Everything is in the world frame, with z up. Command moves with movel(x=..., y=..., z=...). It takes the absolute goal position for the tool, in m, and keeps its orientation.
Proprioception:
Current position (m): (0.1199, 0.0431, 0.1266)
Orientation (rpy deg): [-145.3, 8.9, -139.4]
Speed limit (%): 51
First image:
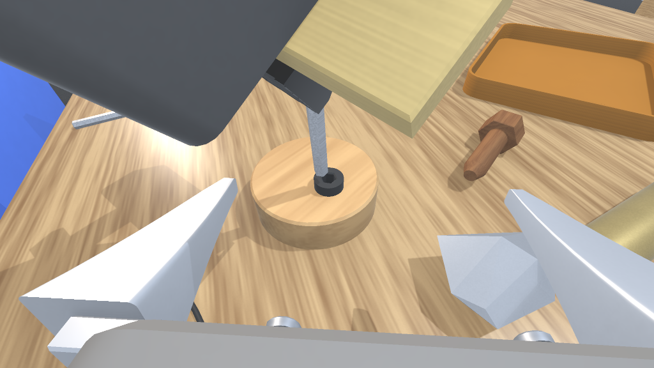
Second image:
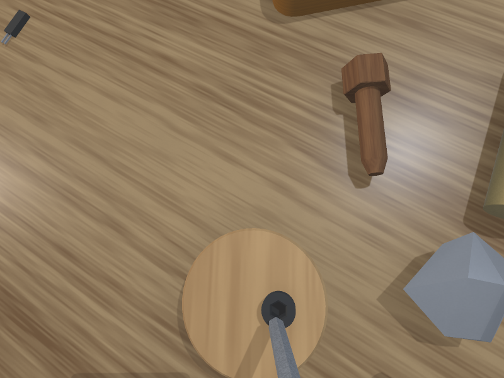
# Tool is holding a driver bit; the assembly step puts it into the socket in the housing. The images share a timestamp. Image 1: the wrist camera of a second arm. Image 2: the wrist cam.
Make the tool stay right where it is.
movel(x=0.1199, y=0.0431, z=0.1266)
